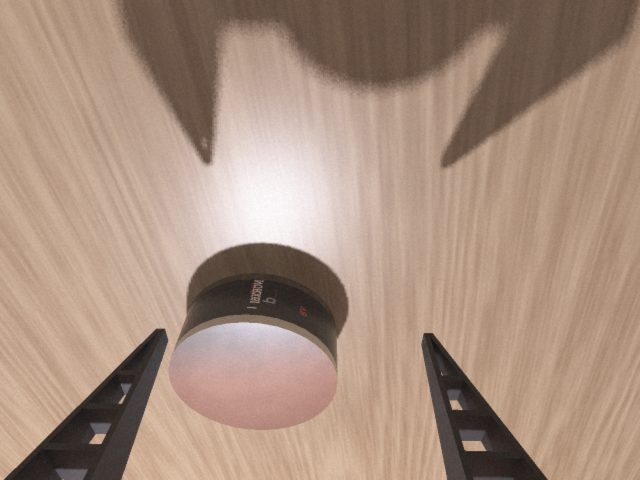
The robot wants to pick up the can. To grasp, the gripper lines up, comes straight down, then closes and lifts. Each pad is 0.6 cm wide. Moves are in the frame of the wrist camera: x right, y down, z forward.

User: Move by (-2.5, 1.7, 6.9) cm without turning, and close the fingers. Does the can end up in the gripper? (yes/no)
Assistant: yes

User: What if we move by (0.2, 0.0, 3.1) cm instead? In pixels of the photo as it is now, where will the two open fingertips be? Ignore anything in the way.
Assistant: (197, 318) and (410, 322)

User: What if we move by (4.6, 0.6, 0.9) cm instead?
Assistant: (295, 346) and (537, 350)
